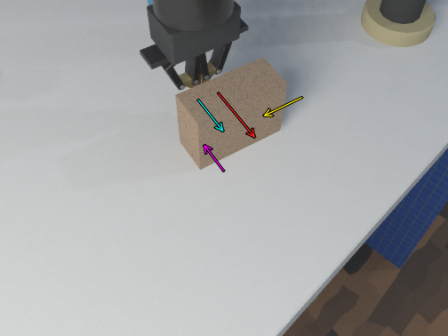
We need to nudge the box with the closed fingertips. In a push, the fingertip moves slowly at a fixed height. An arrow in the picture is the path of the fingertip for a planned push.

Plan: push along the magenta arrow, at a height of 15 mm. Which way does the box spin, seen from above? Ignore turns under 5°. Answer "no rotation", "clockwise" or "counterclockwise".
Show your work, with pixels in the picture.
The push goes from [223, 170] to [204, 145].
In the picture, it goes mostly up.
The center of mass is at [231, 113]. Projected to the push's height, it's at [230, 127].
The push's line passes left of the center of mass.
Pushing up, left of the center of mass, turns it clockwise.
Answer: clockwise
